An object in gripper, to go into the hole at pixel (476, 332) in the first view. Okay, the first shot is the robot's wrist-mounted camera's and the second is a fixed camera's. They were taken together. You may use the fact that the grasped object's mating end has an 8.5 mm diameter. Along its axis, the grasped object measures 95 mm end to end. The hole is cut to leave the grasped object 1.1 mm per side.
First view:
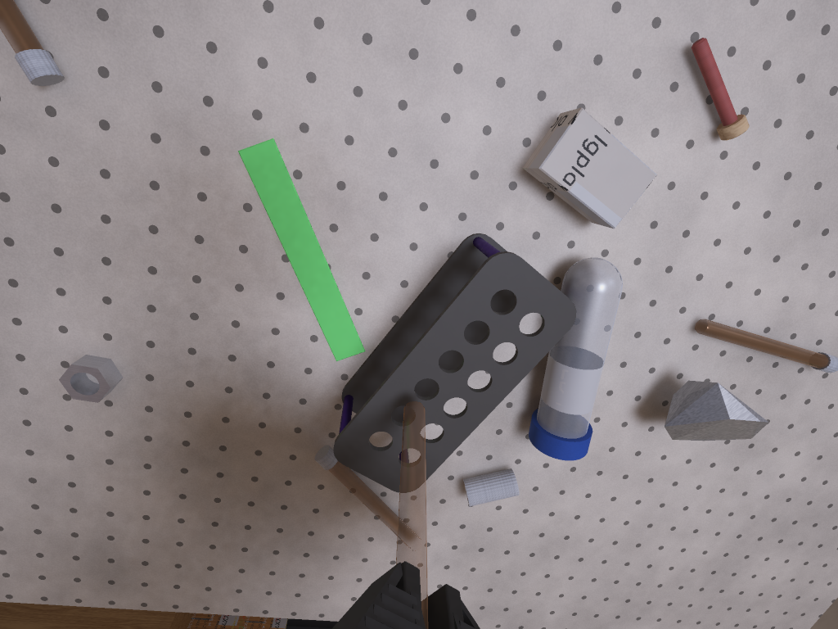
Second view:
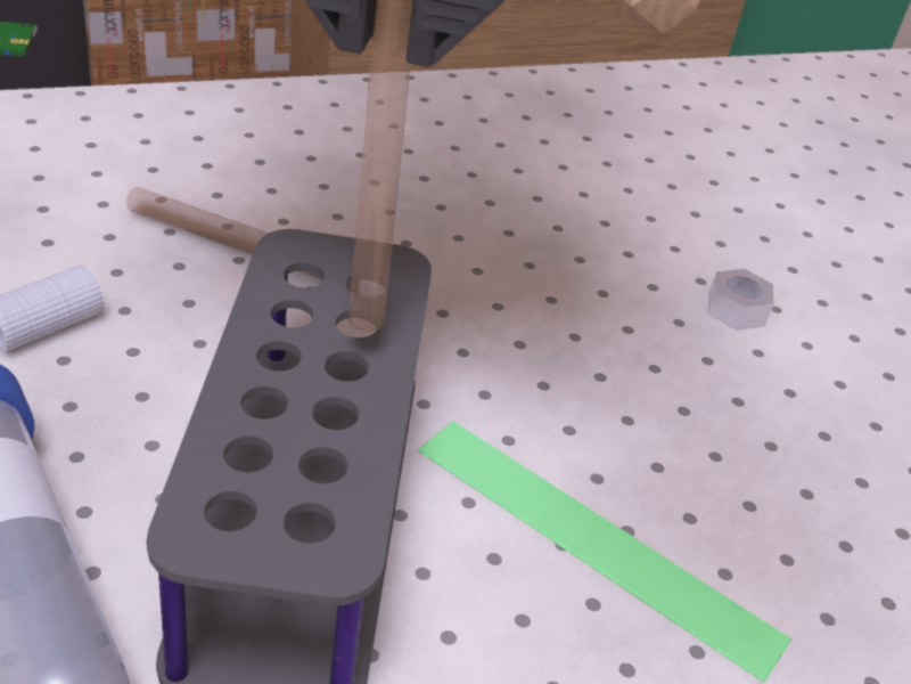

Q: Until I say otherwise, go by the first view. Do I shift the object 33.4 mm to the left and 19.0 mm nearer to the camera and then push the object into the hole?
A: No. That move goes the wrong way. Tilt the object's rear end 8° to the right and 7° nearer to the camera, pivoting on its tip. Move the object 33.4 mm to the right and 19.0 mm nearer to the camera. Then push it straight in.
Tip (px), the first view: (414, 408)
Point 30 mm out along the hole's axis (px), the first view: (498, 369)
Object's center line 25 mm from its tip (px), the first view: (413, 459)
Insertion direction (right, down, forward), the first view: [-0.10, -0.36, 0.93]
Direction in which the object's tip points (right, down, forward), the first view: [0.00, -0.50, 0.87]
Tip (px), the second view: (365, 323)
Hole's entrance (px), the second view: (323, 465)
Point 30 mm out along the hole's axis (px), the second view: (331, 361)
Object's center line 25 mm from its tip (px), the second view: (375, 226)
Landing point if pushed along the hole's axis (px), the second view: (362, 352)
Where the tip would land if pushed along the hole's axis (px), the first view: (412, 395)
